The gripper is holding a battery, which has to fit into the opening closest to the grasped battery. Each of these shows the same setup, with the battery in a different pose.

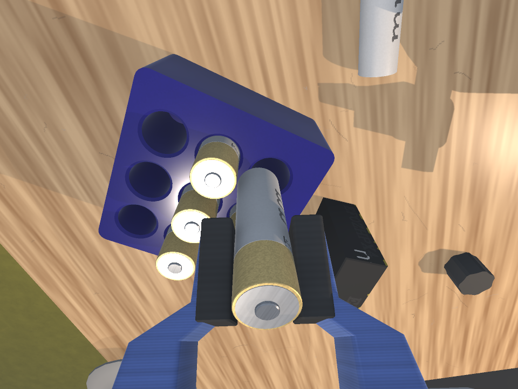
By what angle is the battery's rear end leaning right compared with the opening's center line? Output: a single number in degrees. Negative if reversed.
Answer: 2

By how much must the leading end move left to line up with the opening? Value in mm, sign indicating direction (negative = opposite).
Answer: -5
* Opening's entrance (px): (269, 177)

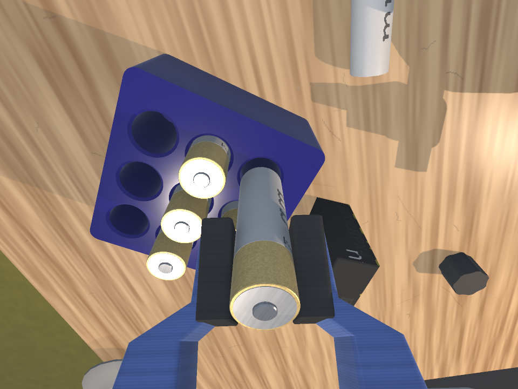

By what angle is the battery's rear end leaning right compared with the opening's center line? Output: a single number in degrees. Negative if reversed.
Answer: 0

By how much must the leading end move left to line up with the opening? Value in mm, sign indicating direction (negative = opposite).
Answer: 0
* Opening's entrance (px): (260, 177)
